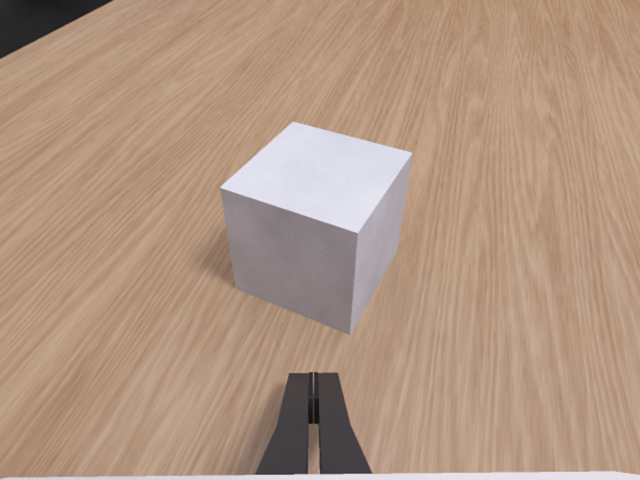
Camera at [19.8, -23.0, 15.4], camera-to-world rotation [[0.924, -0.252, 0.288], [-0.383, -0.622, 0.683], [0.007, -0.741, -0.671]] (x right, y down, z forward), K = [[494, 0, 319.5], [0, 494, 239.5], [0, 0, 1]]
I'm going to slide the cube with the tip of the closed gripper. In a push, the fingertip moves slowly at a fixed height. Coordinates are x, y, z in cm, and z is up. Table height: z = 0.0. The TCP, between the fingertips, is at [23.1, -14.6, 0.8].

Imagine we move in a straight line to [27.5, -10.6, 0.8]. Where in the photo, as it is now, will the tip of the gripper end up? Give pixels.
[375, 268]

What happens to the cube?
It slides, and turns counterclockwise by about 35° (seen from above).

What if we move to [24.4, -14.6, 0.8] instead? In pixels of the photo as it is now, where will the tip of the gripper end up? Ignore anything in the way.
[348, 370]

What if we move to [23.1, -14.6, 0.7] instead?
[313, 385]
